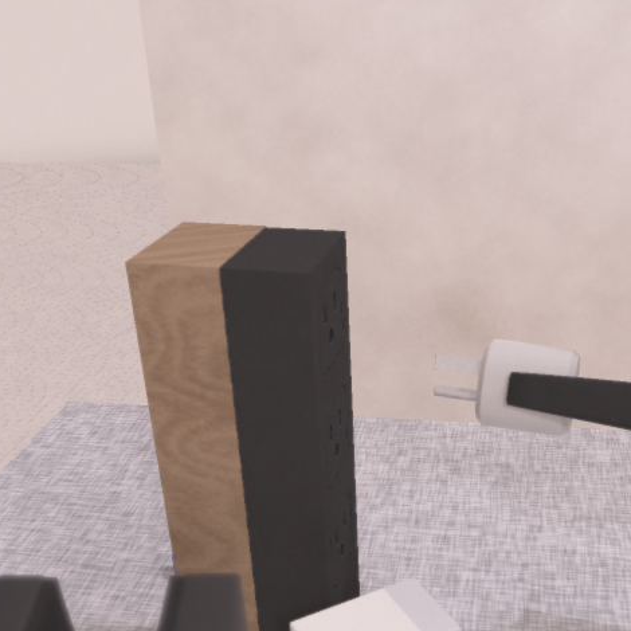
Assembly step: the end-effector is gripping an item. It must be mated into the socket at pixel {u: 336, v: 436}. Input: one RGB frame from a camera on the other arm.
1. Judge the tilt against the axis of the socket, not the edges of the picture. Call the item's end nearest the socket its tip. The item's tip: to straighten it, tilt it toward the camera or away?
Toward, by 4°.

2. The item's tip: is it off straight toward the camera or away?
Away, by 4°.

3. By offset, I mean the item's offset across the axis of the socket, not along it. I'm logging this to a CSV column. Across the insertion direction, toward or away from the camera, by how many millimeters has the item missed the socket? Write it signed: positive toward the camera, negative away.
-19.2

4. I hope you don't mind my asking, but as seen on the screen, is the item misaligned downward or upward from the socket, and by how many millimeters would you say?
Upward, 27.4 mm

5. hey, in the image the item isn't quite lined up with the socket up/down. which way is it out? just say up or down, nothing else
up

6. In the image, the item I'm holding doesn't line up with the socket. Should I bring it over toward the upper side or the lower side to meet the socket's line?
lower

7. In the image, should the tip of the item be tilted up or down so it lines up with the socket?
down

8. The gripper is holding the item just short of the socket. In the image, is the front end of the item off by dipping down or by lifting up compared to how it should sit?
up

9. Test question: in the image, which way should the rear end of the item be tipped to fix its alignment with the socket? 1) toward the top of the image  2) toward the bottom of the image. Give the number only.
1
